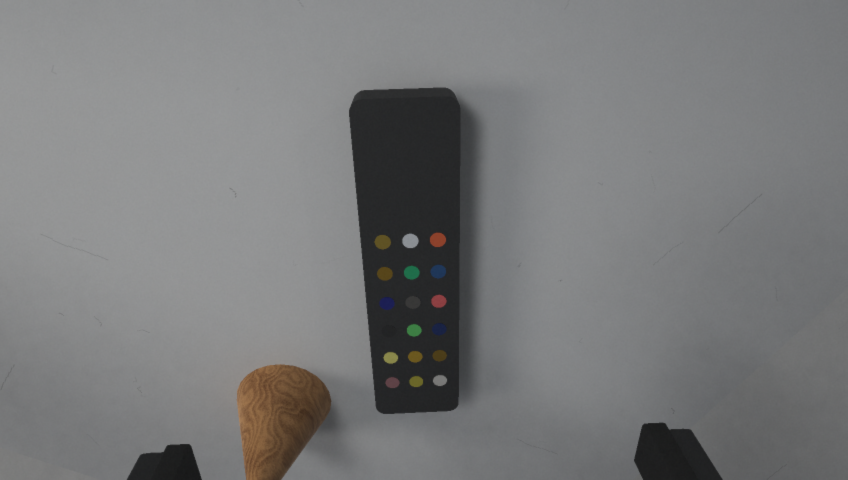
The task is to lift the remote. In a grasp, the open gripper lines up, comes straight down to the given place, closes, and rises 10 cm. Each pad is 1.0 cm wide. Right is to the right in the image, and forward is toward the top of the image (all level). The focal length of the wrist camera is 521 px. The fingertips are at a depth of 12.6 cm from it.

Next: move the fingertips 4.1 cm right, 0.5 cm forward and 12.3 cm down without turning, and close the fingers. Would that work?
No.

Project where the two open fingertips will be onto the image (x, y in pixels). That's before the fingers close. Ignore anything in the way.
(384, 220) and (619, 212)

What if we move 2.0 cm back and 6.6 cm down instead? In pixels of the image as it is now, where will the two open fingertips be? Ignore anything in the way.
(271, 350) and (555, 338)

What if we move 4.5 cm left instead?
(3, 468) and (452, 447)

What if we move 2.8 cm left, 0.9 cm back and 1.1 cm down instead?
(110, 455) and (510, 437)
